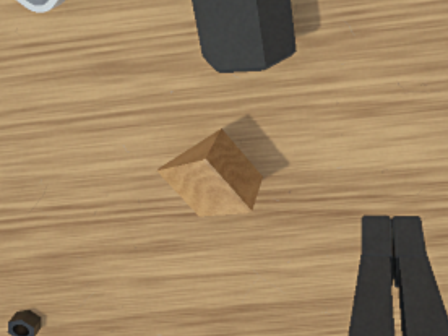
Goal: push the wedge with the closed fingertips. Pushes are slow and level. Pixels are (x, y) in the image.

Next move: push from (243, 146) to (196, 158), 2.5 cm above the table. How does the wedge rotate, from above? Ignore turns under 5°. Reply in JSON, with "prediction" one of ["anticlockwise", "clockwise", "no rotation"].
{"prediction": "anticlockwise"}
